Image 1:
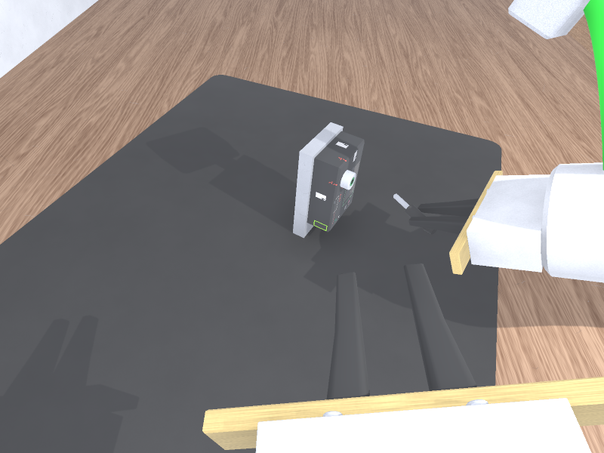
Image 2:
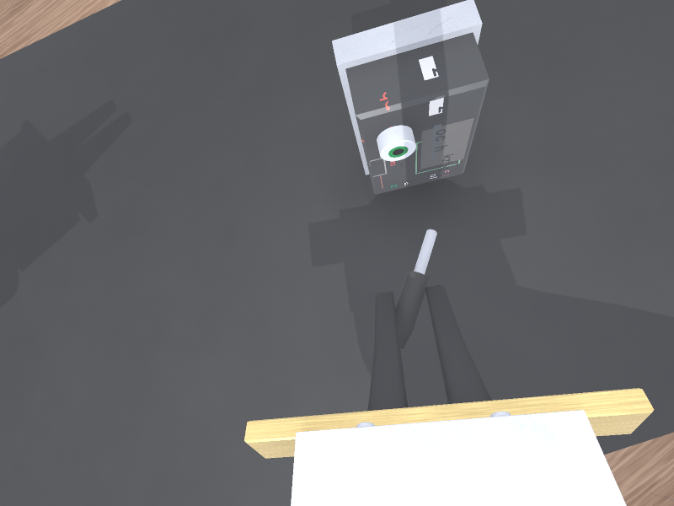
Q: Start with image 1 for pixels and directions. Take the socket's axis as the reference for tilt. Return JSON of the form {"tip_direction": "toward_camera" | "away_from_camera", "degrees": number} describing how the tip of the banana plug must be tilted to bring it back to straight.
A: {"tip_direction": "toward_camera", "degrees": 24}
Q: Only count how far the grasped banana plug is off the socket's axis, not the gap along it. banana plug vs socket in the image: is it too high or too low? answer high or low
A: high
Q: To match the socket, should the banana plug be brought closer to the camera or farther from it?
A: Closer
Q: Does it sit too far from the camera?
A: Yes.
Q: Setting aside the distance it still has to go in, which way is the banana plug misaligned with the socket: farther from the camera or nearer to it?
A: Farther
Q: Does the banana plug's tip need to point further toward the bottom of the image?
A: Yes
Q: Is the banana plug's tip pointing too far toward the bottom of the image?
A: No
